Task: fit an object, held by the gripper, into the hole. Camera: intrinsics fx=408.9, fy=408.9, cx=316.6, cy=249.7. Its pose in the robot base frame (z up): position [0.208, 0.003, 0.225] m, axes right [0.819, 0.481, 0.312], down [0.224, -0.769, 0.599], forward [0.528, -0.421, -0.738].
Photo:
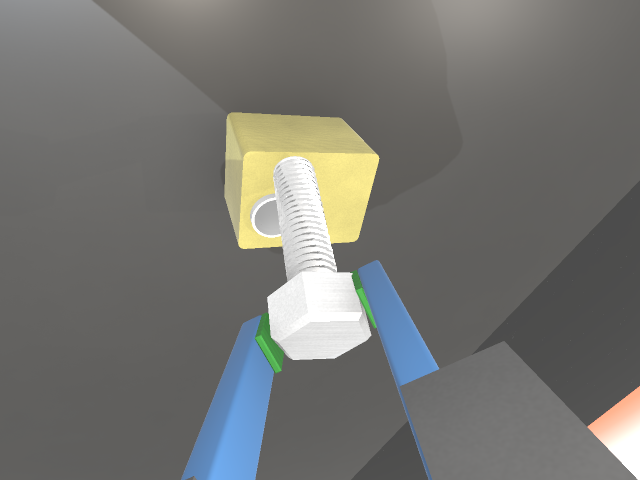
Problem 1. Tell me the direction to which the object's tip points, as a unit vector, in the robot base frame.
[0.03, 0.26, -0.97]
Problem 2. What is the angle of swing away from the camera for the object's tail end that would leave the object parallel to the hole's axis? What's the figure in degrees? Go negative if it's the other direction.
-9
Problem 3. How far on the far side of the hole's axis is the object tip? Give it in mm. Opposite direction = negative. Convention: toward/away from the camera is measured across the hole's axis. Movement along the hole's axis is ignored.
-21
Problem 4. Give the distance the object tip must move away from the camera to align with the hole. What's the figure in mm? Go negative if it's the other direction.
21
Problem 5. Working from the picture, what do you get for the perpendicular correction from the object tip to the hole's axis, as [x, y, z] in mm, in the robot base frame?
[4.5, -27.3, 0.0]
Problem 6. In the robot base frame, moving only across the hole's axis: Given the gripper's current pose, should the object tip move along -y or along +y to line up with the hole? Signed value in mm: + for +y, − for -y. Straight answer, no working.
-27
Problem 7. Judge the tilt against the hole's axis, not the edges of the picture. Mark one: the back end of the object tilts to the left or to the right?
left
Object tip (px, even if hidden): [293, 171]
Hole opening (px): [275, 218]
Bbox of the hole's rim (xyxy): [254, 199, 295, 235]
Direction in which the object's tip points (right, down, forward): [-0.15, -0.77, 0.62]
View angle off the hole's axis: 36°
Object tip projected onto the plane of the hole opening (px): [292, 169]
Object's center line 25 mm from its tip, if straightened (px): [309, 198]
